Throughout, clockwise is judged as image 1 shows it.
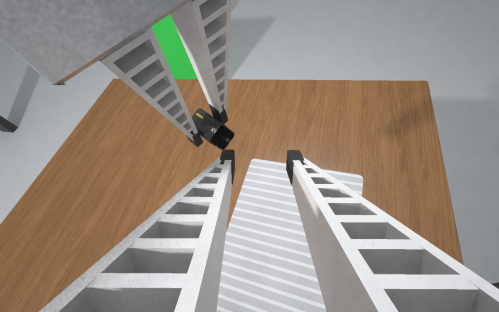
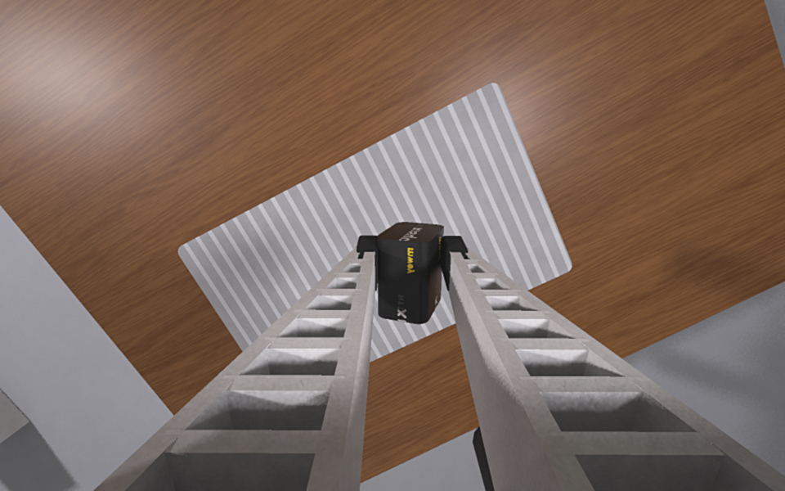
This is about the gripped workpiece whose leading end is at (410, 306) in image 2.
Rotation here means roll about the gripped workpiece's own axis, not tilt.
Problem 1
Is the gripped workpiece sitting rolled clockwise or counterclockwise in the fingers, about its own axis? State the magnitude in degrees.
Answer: 19° counterclockwise
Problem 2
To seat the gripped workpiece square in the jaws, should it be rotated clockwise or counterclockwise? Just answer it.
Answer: Clockwise
